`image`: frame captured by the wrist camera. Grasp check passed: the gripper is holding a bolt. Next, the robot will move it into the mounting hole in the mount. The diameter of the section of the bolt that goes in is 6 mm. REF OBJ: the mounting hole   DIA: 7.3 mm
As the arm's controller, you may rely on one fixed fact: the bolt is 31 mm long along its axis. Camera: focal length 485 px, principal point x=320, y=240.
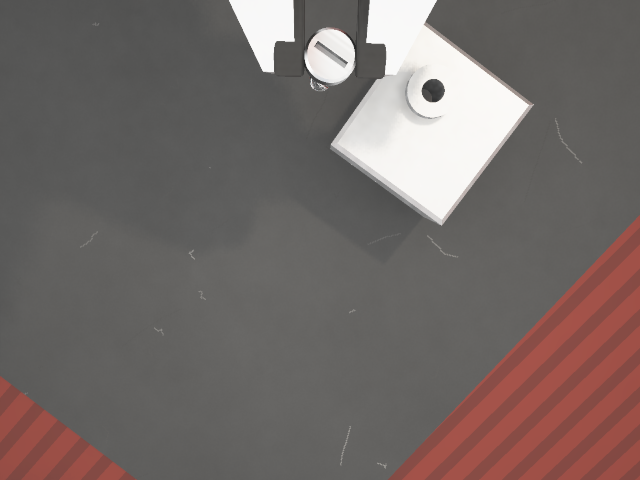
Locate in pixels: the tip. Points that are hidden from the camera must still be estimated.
x=319, y=80
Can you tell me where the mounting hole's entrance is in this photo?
x=433, y=90
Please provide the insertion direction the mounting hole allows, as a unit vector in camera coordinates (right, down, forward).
[0.02, -0.14, 0.99]
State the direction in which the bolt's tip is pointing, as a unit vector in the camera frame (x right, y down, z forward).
[-0.08, -0.15, 0.99]
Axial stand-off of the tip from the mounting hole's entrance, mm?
Unclear when looking along the axis: about 14 to 31 mm. A look from the side would settle it.
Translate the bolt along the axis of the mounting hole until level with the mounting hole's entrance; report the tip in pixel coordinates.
x=320, y=91
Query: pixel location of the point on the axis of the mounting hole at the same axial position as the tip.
x=447, y=79
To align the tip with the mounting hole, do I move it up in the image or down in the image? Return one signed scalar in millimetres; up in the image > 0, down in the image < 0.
0.2
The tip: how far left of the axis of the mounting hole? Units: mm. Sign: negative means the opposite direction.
35.2
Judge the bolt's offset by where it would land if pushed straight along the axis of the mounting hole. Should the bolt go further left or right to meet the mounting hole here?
right
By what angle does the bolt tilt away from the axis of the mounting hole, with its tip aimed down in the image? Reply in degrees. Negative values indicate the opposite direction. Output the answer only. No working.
0
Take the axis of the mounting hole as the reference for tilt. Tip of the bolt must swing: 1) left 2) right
2
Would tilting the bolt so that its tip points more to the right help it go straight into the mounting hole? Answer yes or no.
yes
